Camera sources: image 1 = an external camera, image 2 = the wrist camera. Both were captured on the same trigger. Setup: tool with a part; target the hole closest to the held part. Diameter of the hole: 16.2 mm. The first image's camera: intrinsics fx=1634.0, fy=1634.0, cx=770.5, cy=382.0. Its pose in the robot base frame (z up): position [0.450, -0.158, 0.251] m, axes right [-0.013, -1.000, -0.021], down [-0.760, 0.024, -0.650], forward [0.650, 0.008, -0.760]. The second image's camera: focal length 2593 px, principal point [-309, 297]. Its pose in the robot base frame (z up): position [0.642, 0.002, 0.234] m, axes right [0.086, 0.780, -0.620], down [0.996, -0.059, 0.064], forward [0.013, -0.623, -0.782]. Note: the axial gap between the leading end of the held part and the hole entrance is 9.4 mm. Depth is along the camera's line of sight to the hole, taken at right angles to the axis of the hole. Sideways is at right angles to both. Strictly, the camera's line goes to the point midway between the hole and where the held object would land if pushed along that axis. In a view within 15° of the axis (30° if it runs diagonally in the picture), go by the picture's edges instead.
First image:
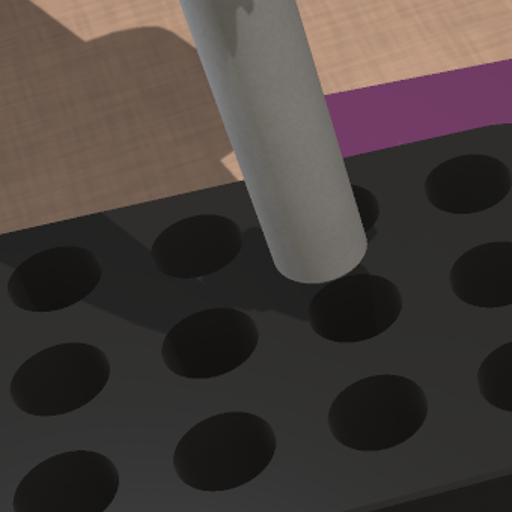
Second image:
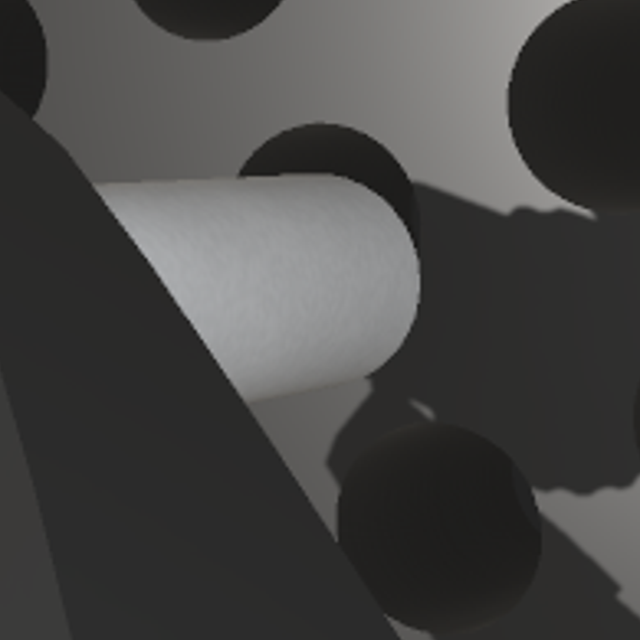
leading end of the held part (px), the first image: [321, 253]
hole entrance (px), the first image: [355, 307]
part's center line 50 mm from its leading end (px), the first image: [242, 12]
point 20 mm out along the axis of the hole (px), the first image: [328, 223]
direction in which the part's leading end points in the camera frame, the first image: [0.02, 0.65, 0.76]
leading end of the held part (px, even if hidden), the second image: [323, 279]
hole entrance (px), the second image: [320, 227]
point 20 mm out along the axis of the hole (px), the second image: [199, 239]
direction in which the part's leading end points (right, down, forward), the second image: [0.62, -0.06, 0.78]
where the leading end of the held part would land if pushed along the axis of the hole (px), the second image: [376, 272]
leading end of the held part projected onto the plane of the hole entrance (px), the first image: [334, 292]
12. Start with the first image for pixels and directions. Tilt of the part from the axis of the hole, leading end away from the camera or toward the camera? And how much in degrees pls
0°
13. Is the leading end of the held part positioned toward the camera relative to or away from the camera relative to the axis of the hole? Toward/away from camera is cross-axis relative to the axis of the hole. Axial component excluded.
away
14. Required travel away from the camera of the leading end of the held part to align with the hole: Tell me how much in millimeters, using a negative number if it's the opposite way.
-5.1
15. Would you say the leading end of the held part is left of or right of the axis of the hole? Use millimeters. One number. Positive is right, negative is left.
-2.6
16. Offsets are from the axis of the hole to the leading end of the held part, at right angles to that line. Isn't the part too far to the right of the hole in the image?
No
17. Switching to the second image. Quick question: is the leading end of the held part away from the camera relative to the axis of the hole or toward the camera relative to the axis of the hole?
toward
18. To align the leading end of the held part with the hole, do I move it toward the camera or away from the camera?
away
